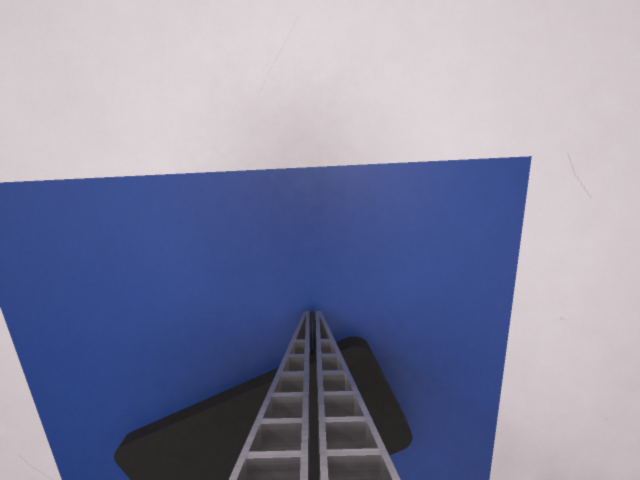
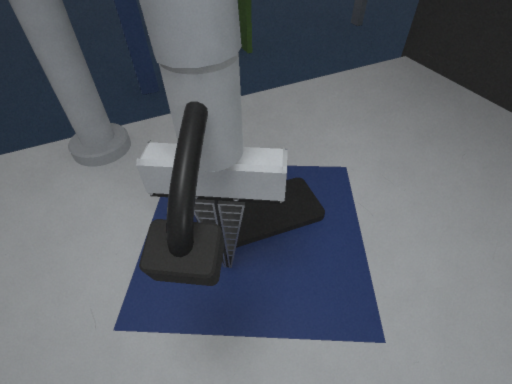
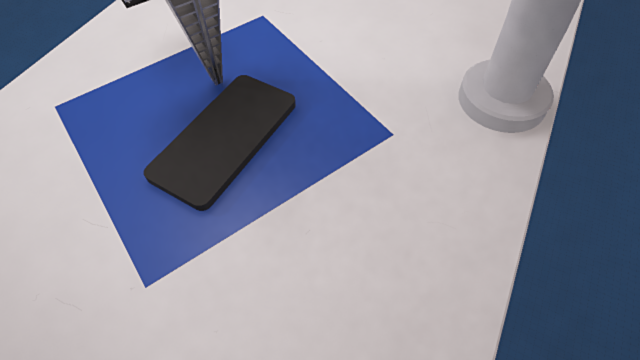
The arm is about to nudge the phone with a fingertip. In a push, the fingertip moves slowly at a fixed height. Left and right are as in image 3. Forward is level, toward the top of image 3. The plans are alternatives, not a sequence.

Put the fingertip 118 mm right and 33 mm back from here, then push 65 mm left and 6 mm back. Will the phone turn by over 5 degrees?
Yes.

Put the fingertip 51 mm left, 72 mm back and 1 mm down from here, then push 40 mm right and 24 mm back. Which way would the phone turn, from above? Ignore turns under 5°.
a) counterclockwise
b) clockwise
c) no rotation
a

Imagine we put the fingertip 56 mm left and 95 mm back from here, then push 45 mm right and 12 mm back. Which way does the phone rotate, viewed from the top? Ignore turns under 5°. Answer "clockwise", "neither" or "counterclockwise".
counterclockwise

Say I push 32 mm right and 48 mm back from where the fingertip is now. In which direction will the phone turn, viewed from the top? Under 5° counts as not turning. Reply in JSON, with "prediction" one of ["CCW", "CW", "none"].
{"prediction": "CW"}

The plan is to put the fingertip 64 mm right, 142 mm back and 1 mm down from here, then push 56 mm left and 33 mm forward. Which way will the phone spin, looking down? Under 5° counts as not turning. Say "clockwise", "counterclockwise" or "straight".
clockwise

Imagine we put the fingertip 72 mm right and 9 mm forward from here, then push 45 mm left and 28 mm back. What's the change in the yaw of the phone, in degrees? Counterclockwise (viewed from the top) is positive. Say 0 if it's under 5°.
11

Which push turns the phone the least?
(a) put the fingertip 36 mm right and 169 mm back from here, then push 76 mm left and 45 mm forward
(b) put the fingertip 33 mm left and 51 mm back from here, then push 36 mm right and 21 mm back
(b)

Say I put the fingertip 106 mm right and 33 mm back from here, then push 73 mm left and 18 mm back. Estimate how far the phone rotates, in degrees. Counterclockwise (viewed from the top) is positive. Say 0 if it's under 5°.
16

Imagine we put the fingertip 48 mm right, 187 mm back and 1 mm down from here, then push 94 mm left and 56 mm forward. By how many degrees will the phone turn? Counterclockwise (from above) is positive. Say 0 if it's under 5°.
-34

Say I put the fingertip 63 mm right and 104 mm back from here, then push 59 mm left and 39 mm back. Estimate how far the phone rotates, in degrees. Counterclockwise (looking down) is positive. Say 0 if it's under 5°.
-14
